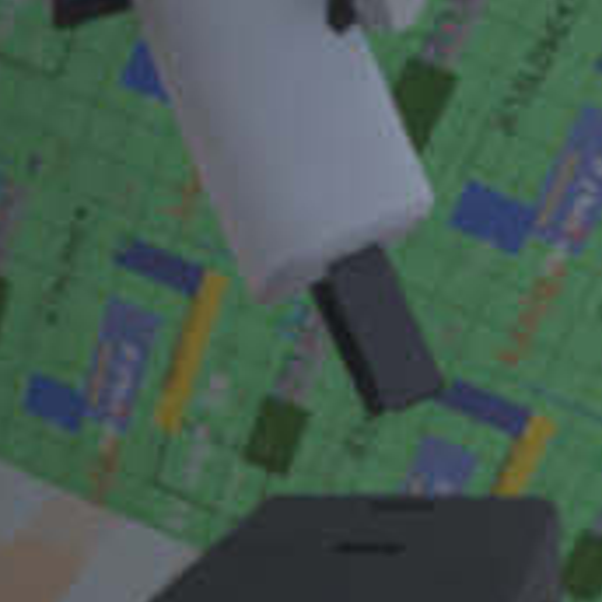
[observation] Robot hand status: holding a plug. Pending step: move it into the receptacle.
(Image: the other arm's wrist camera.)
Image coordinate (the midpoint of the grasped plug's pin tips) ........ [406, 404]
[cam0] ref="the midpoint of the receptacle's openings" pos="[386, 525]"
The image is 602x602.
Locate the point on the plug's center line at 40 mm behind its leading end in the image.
[261, 76]
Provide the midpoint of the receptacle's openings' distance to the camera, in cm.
11.0 cm
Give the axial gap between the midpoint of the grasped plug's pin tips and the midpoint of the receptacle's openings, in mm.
12.1 mm
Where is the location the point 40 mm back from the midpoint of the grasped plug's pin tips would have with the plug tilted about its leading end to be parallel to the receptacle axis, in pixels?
[391, 30]
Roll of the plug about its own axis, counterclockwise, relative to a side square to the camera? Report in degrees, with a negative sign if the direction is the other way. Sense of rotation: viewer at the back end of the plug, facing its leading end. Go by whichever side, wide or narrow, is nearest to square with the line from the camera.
13
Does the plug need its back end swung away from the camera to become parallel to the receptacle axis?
No
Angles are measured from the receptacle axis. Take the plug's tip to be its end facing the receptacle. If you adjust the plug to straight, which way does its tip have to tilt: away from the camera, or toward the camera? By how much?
Away from the camera, 10 degrees
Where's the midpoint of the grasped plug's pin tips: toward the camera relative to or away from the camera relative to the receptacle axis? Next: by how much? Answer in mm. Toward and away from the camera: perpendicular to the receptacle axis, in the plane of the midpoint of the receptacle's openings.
Away, 4.3 mm
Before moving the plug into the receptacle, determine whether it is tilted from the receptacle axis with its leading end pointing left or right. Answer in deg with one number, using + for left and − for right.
-21
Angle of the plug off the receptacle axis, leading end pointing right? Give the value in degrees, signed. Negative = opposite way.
21
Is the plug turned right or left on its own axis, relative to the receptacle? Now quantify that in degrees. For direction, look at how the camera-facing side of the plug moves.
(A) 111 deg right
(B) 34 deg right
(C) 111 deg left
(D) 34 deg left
B
